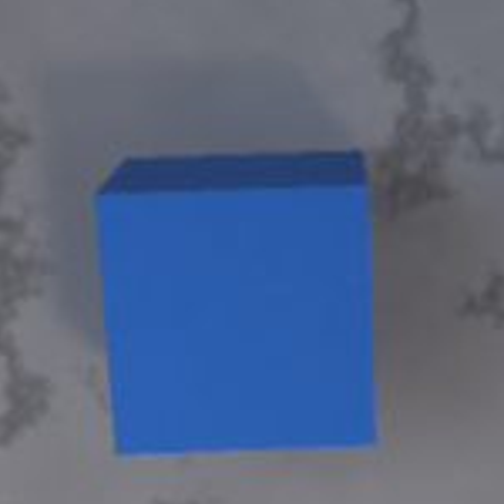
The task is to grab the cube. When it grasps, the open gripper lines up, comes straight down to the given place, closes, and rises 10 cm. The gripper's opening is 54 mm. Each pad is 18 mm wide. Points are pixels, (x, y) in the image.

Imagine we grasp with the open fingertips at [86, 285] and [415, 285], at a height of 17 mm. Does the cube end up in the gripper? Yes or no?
Yes
